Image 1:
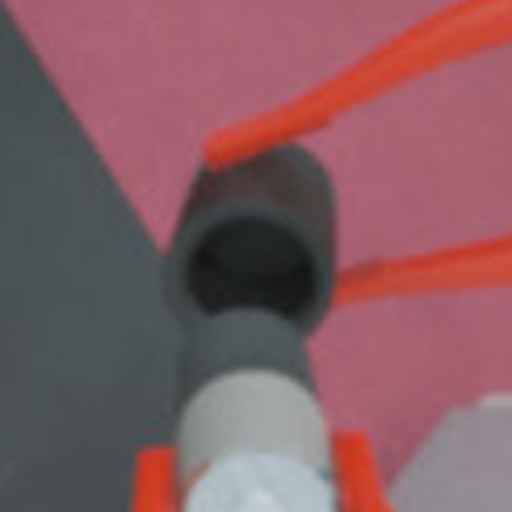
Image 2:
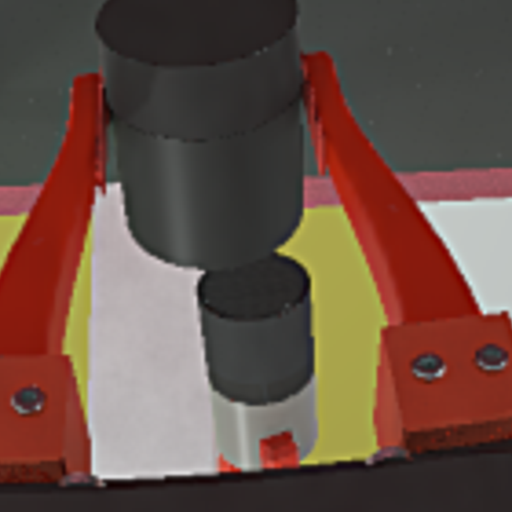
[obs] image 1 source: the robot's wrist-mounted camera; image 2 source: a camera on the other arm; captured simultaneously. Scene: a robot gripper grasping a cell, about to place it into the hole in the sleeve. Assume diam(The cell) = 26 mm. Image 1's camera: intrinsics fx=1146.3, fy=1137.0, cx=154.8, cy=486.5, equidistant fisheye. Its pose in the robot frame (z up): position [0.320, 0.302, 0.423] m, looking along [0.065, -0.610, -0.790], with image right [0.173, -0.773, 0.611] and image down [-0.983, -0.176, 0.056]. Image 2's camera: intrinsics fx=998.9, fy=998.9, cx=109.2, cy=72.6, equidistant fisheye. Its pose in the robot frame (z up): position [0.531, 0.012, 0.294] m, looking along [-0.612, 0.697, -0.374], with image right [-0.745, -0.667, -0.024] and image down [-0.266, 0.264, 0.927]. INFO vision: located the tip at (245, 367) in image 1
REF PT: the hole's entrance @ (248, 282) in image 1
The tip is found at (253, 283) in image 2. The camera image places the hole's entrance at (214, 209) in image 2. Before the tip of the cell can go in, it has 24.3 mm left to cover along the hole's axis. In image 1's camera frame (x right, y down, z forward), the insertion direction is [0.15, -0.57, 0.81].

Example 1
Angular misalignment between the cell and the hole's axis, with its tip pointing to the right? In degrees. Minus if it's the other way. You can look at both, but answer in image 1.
-7
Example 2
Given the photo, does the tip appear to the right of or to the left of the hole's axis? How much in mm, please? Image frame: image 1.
right, 2.3 mm
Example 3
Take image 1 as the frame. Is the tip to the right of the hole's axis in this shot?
yes
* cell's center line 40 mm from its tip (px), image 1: (256, 479)
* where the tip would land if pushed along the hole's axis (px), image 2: (248, 201)
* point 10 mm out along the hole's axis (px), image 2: (217, 244)
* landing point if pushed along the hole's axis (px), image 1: (254, 313)
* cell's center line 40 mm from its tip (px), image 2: (264, 408)
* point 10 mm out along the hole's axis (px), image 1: (244, 302)
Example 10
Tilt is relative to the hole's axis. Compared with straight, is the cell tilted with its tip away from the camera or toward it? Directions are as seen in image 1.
It's tilted with its tip away from the camera.
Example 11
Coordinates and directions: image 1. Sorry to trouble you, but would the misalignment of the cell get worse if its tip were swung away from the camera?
Yes
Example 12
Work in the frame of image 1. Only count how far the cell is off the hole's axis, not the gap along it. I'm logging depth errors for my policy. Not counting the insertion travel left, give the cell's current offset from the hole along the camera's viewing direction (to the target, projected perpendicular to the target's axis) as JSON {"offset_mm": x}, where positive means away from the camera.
{"offset_mm": 7.0}
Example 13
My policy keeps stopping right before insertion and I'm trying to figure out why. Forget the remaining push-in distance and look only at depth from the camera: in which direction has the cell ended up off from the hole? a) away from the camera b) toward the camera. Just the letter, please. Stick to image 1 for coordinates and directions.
a
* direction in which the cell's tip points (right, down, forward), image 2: [-0.15, -0.90, -0.41]
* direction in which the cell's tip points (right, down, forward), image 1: [0.02, -0.56, 0.83]
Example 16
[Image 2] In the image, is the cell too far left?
No
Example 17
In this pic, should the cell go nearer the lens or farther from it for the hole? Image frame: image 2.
Nearer
